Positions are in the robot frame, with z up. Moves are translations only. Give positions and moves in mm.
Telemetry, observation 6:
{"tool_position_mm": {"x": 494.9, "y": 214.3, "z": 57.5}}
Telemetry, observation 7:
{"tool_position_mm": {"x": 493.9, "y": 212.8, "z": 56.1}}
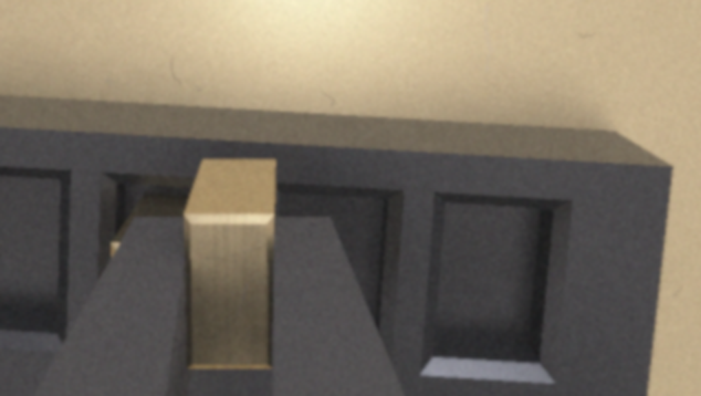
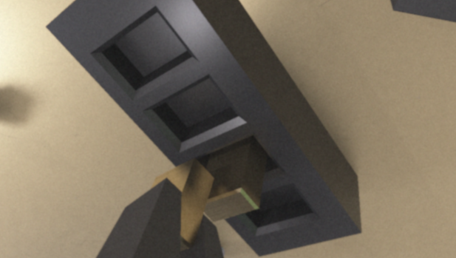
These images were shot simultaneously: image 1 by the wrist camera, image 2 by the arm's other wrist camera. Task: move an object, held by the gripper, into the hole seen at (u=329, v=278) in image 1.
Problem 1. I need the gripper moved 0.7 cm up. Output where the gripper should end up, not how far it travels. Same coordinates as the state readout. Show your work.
Now at {"x": 493.9, "y": 212.8, "z": 56.1}
Move by {"x": 0.0, "y": 0.0, "z": 7.0}
x: 493.9 + 0.0 = 493.9
y: 212.8 + 0.0 = 212.8
z: 56.1 + 7.0 = 63.1
So: {"x": 493.9, "y": 212.8, "z": 63.1}
